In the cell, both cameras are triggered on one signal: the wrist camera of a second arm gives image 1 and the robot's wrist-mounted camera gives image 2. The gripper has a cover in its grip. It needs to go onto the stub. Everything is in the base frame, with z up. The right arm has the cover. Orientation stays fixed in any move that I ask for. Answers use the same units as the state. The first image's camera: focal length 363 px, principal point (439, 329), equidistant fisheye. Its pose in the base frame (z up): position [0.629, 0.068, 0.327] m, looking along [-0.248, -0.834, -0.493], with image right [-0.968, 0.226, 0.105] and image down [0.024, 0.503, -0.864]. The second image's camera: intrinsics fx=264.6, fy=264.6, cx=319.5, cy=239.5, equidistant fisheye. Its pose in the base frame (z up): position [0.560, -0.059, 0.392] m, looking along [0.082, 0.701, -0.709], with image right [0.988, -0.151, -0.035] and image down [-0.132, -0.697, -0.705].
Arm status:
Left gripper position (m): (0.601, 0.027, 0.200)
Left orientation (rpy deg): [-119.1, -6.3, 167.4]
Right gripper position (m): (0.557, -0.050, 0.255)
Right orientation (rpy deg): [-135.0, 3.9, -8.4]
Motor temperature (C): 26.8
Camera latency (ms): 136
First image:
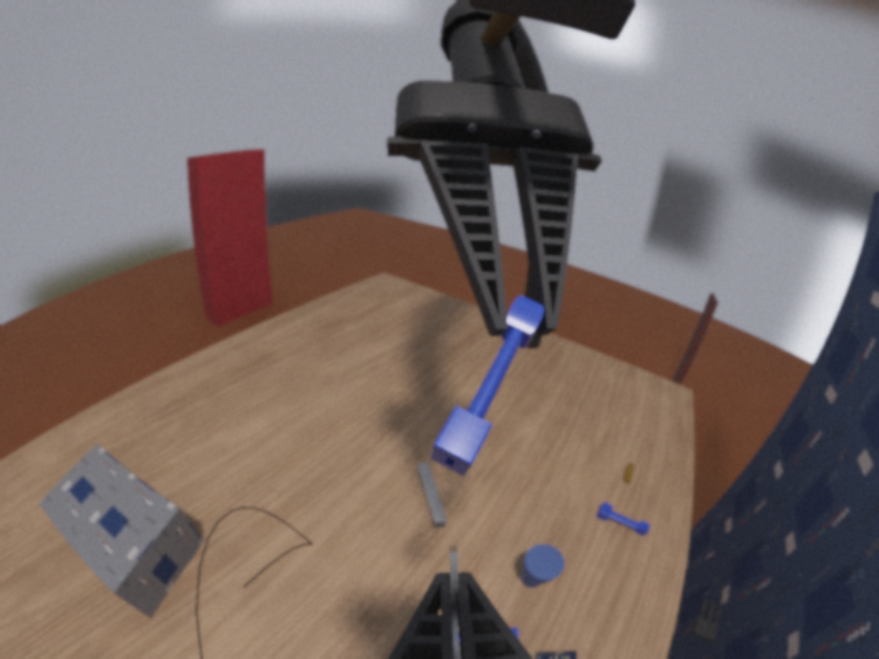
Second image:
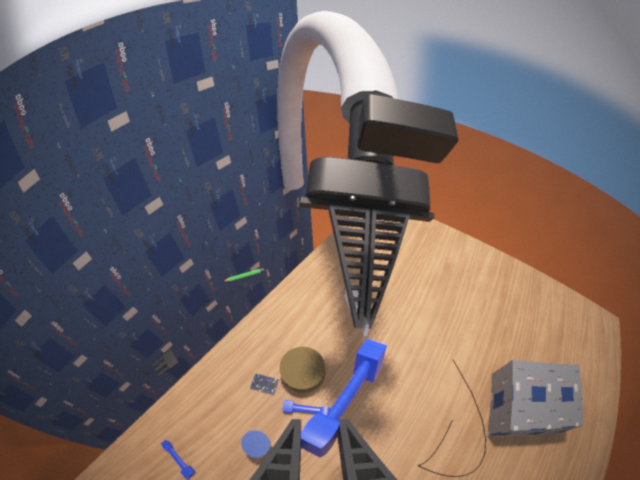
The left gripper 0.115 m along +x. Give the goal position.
(0.716, 0.027, 0.200)
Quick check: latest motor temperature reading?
26.8 C
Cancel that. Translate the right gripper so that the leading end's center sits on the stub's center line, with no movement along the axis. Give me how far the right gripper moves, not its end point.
(0.000, 0.003, 0.003)
